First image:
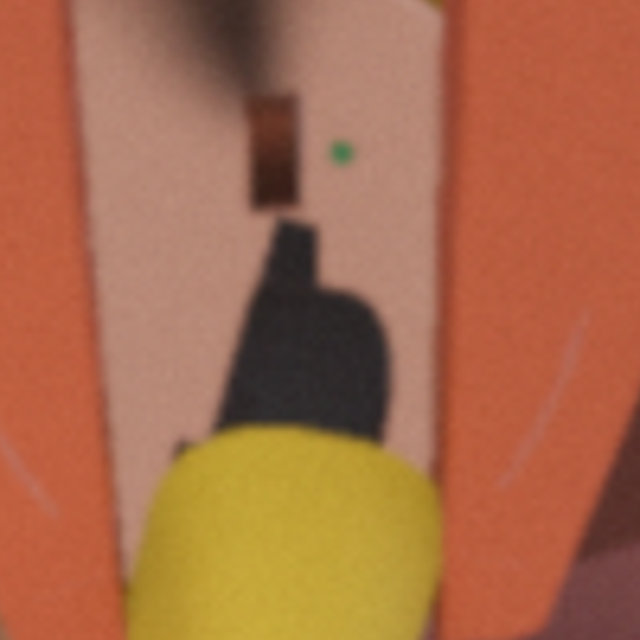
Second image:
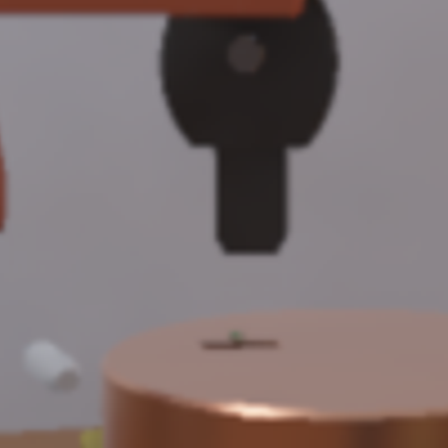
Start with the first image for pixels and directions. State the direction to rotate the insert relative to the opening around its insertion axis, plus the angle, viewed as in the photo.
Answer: counterclockwise, 15°
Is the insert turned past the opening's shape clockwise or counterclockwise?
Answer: clockwise
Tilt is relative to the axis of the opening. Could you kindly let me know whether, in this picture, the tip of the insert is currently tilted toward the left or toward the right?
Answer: The tip is tilted toward the right.
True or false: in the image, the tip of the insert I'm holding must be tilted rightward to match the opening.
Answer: False
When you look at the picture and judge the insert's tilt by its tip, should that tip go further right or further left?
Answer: The tip should go further left.
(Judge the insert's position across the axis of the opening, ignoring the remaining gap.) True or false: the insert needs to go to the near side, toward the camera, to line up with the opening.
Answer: True
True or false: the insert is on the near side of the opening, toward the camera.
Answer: False
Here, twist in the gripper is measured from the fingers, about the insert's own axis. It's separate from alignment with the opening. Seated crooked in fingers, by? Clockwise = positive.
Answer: +15°
